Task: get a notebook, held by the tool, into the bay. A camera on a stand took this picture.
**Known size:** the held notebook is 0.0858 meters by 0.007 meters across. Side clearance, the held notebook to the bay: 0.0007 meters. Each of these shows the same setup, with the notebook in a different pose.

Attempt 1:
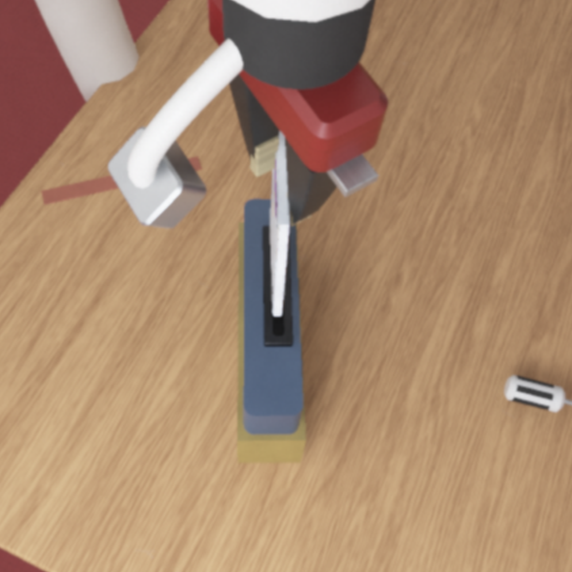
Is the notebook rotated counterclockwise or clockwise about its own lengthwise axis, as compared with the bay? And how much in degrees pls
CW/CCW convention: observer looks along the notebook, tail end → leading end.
0 degrees

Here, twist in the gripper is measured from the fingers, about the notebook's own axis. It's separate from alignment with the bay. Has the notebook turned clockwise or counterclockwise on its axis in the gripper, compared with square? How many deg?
clockwise, 31 degrees

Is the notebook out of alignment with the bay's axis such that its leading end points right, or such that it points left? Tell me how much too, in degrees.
0 degrees

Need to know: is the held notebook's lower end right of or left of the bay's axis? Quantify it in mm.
left, 2.0 mm

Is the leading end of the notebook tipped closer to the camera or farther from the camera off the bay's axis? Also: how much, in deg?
closer, 2 degrees

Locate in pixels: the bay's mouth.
[277, 282]

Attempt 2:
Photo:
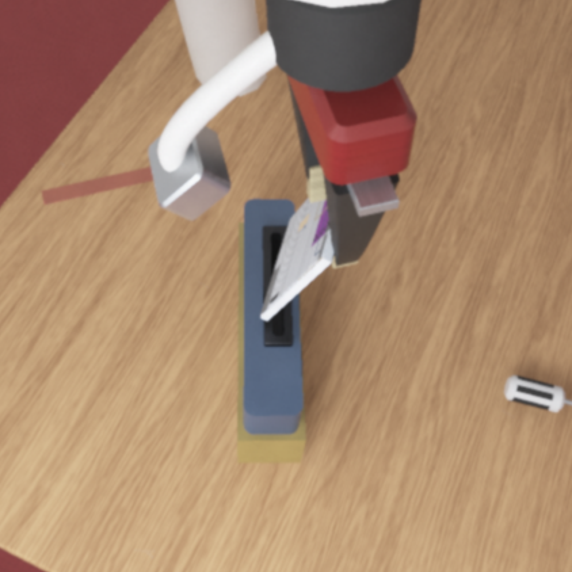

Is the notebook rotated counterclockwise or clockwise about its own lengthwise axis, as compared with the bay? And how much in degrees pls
clockwise, 16 degrees

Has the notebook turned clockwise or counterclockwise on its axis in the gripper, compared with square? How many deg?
clockwise, 26 degrees

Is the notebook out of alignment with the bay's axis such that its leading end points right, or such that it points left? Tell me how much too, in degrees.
left, 19 degrees

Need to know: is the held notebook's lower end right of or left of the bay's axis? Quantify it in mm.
right, 1.0 mm

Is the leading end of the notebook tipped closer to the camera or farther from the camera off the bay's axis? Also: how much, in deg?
farther, 6 degrees

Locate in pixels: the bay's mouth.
[277, 282]

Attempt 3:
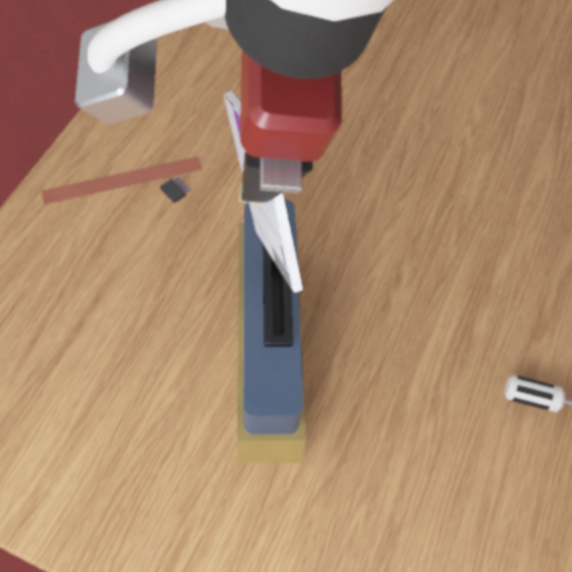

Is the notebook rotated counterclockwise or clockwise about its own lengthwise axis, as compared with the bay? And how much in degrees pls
counterclockwise, 19 degrees

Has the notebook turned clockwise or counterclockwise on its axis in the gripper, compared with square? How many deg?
counterclockwise, 27 degrees

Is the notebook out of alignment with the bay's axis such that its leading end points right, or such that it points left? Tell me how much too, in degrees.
right, 14 degrees

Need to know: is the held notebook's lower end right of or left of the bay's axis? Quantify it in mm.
left, 0.9 mm

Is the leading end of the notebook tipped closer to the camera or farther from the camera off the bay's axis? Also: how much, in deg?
closer, 24 degrees

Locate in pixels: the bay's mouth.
[277, 282]

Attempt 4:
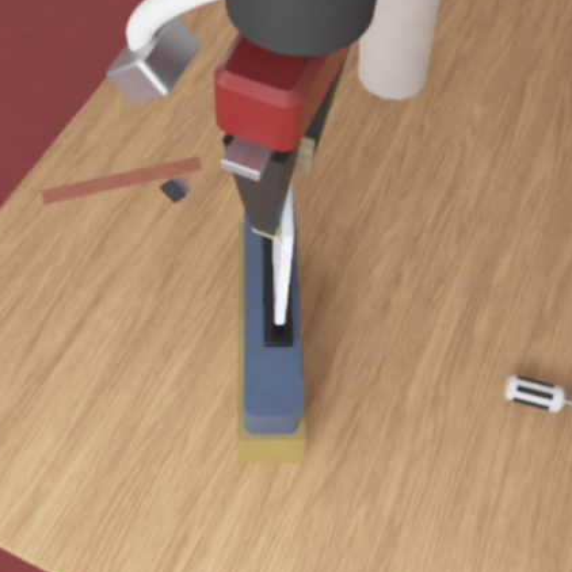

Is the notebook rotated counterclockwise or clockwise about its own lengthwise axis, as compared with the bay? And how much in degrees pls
0 degrees

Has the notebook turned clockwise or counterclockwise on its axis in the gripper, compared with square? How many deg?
counterclockwise, 24 degrees

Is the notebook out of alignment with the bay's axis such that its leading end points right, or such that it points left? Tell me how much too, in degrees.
0 degrees

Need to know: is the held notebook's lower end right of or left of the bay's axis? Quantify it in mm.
right, 0.1 mm

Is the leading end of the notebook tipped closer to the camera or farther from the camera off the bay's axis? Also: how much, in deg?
0 degrees

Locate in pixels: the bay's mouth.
[277, 282]

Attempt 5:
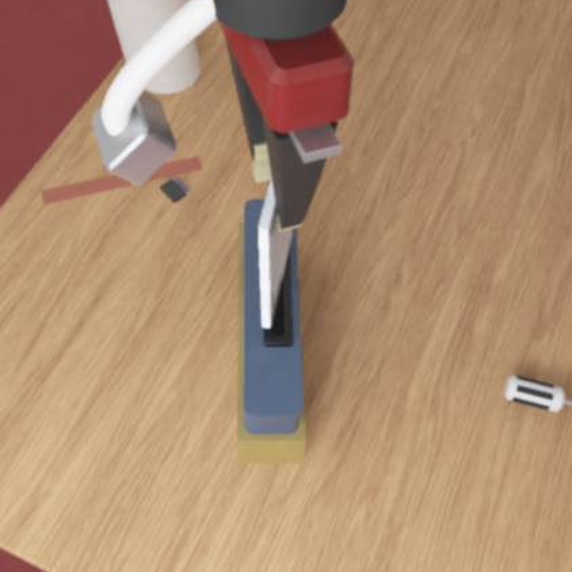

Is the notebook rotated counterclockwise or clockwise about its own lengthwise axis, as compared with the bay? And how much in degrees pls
clockwise, 12 degrees

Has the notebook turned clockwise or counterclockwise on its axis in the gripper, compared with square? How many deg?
clockwise, 30 degrees

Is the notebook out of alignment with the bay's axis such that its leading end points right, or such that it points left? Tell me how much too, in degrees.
right, 3 degrees

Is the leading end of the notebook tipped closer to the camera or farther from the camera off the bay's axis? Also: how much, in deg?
closer, 5 degrees

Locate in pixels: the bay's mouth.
[277, 282]
